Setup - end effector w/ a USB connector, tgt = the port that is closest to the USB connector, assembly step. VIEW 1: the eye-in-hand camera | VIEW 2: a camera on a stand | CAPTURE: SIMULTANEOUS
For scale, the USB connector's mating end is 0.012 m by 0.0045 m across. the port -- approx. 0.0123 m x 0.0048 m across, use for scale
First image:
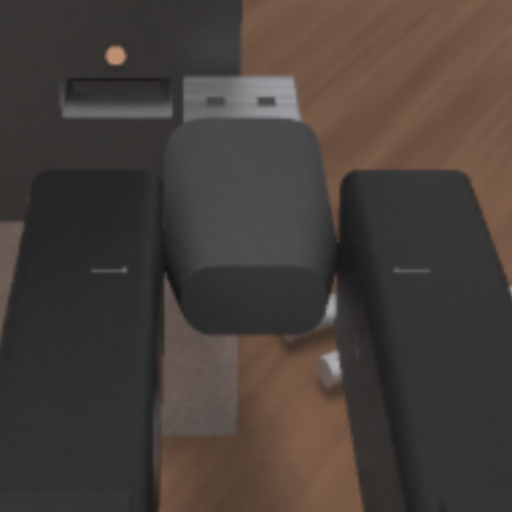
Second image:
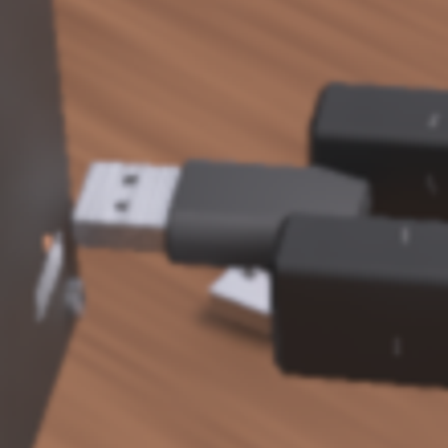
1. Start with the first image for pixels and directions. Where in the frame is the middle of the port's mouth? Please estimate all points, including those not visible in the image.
(116, 97)
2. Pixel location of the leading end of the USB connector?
(238, 94)
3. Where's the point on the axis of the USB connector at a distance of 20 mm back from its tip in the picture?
(246, 198)
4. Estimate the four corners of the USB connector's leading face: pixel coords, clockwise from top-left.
(183, 75), (294, 75), (293, 113), (183, 113)
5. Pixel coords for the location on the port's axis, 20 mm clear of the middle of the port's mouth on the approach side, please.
(105, 201)
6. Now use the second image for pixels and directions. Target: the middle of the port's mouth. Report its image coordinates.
(49, 276)
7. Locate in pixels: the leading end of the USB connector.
(82, 203)
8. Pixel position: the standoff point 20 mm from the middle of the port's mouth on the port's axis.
(209, 289)
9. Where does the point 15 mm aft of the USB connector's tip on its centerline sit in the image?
(200, 212)
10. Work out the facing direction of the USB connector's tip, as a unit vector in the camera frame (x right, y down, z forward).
[-0.96, -0.07, 0.28]
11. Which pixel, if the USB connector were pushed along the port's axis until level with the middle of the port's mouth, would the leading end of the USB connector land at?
(72, 203)
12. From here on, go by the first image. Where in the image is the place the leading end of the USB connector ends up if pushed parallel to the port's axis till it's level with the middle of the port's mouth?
(238, 88)
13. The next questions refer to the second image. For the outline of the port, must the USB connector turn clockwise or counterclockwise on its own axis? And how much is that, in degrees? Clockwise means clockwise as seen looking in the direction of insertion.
0 degrees
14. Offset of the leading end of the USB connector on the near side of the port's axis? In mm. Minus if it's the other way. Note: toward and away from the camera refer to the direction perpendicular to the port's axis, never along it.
-10
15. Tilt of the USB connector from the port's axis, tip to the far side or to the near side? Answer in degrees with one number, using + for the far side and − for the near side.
0
